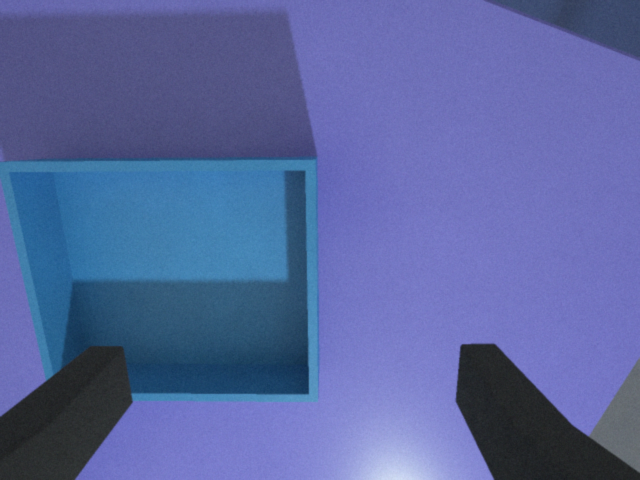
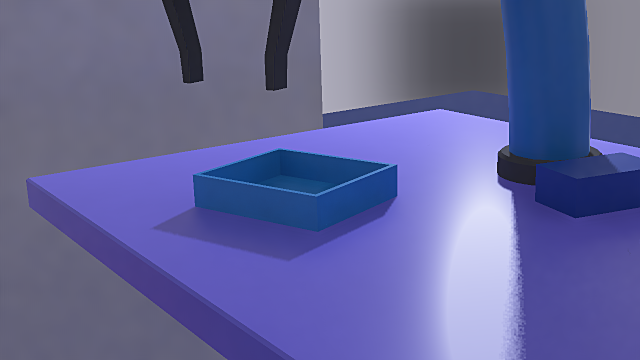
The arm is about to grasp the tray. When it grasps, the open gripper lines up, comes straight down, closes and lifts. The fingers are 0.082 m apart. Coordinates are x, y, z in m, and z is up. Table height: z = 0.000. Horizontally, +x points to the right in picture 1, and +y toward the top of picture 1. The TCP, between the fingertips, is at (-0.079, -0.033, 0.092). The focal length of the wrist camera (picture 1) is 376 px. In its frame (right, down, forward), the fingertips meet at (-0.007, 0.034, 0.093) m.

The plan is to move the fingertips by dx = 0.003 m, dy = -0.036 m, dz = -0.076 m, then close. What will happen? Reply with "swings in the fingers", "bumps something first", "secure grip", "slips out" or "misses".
secure grip

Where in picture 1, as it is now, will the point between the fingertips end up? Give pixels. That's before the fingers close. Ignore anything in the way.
(314, 344)

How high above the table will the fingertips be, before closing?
0.016 m
